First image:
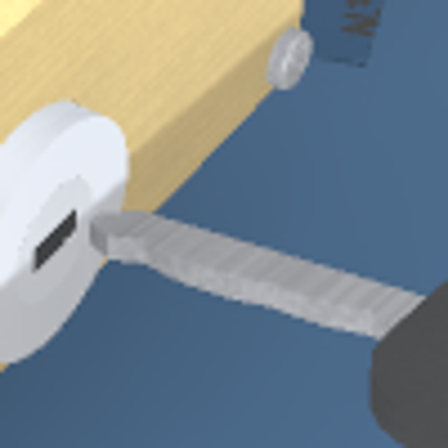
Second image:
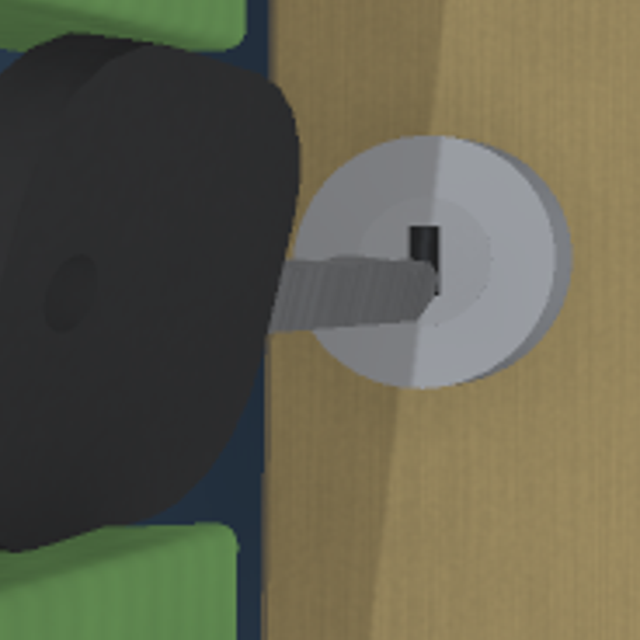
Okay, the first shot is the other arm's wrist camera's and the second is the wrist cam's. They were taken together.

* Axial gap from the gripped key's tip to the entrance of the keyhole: 3 mm
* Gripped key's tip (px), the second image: [422, 285]
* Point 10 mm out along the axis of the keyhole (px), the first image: [149, 286]
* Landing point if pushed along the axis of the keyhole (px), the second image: [440, 284]
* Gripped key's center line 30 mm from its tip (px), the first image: [395, 321]
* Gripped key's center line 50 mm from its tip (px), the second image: [74, 287]
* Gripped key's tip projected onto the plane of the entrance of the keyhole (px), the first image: [68, 215]
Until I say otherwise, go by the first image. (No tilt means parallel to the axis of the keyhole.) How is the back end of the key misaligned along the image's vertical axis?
Tilted up
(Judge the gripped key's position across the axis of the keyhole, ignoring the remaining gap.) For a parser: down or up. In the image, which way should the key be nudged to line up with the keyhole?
down
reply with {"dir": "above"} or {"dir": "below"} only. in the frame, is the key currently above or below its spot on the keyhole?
{"dir": "above"}
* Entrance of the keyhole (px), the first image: [54, 241]
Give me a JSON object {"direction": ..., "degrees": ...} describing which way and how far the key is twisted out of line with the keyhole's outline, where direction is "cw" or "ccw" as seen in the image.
{"direction": "cw", "degrees": 11}
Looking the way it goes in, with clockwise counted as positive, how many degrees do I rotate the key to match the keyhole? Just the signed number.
-11
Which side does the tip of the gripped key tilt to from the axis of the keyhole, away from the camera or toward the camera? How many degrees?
Away, 9 deg
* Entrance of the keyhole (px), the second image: [424, 261]
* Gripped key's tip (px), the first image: [95, 228]
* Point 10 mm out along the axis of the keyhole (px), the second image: [358, 261]
